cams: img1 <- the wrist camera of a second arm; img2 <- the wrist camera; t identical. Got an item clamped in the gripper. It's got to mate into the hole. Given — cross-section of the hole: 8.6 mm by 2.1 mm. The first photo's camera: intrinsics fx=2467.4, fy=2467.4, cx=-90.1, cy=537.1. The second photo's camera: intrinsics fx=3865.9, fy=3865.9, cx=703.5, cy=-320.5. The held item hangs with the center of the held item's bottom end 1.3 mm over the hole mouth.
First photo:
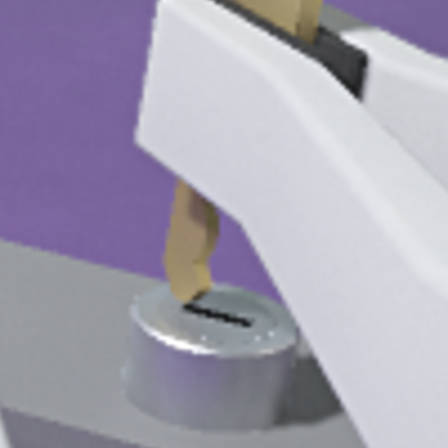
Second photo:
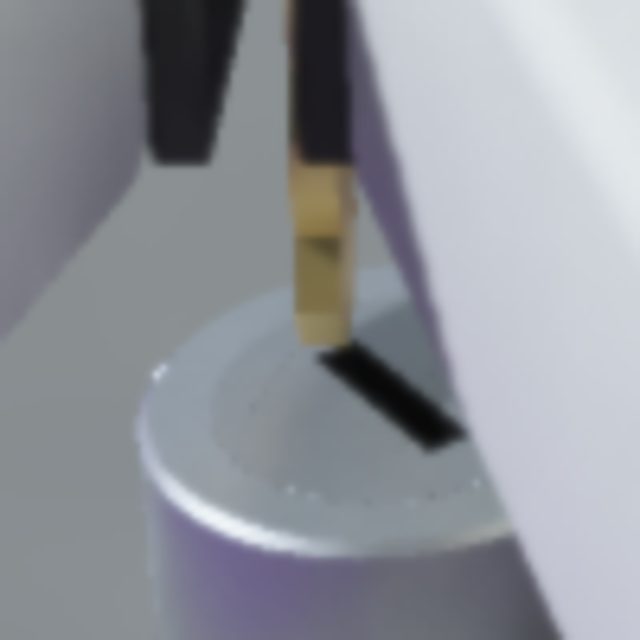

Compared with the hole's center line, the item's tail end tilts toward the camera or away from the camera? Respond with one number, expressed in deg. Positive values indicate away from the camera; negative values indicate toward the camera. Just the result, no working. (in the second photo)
-1
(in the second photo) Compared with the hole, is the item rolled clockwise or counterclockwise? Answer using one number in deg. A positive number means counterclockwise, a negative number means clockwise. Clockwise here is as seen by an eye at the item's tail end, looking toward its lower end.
-37
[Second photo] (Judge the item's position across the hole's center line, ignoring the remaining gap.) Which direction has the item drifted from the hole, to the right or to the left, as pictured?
It has drifted to the left.
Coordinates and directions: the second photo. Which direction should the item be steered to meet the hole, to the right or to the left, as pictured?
It should be steered to the right.
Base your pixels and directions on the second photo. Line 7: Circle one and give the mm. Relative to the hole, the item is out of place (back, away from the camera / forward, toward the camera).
Back, away from the camera, 3 mm
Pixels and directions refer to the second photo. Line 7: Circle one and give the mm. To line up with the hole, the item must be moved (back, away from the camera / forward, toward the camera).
Forward, toward the camera, 3 mm
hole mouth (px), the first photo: (217, 316)
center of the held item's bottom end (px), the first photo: (184, 298)
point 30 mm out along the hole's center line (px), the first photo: (255, 74)
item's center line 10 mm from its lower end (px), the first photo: (198, 220)
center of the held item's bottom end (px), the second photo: (328, 326)
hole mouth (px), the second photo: (391, 396)
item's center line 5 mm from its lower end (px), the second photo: (323, 220)
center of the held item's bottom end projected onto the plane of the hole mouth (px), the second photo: (330, 353)
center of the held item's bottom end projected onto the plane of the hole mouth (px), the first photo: (183, 308)
